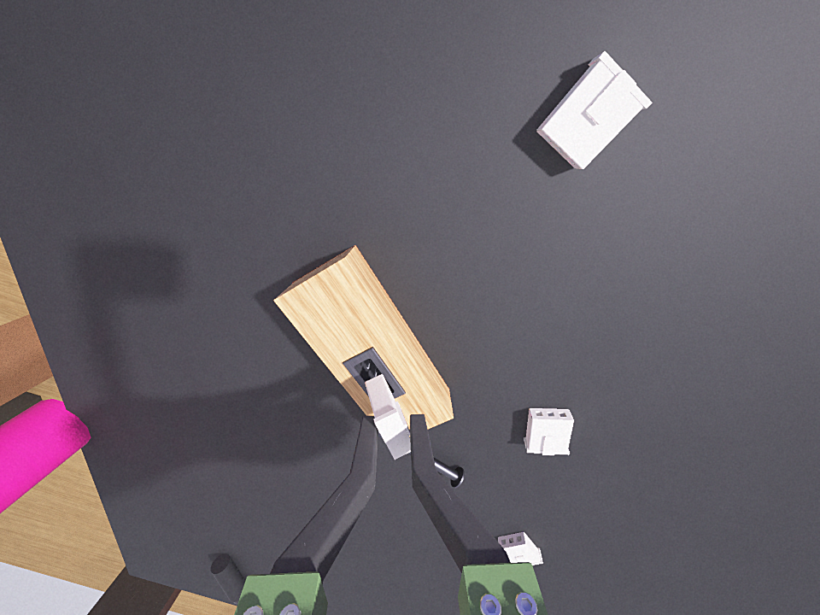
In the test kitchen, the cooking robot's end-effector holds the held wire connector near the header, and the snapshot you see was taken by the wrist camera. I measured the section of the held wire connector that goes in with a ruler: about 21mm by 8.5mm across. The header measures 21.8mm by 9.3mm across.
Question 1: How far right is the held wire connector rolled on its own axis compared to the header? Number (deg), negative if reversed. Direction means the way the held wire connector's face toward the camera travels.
12
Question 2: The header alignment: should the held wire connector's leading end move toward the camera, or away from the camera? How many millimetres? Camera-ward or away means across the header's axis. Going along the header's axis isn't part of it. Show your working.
Leading end at (381, 394), header at (374, 379)
Gap along the axis ≈ 5.1 mm
Pushed straight in, it lands at (382, 387)
Its miss has a component of 6.5 px away from the camera
Scale that way ≈ 1.75 px/mm
Offset = 6.5 / 1.75 = 3.7 mm
Answer: toward, 3.7 mm
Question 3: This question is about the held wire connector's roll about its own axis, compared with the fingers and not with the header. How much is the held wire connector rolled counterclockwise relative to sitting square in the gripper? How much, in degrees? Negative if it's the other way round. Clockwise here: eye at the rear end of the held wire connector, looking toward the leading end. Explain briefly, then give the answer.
Across its leading end, its midline runs from (372, 398) to (390, 390)
Square in the fingers, that would run from (372, 396) to (390, 392)
So it's rolled about 18° counterclockwise
Answer: 18
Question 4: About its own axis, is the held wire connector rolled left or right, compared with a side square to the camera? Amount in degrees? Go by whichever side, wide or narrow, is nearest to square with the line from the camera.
left, 6°
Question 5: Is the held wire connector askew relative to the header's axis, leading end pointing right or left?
left
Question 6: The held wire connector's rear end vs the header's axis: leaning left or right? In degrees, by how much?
right, 18°
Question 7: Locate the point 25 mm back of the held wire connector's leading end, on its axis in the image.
(395, 435)
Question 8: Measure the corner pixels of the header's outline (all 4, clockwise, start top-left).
(353, 366), (370, 357), (395, 392), (378, 399)
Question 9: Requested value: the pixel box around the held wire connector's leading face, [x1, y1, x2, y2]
[364, 373, 397, 413]
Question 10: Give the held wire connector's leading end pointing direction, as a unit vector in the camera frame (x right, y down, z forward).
[-0.29, -0.39, 0.87]
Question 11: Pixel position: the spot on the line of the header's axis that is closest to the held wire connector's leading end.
(373, 386)
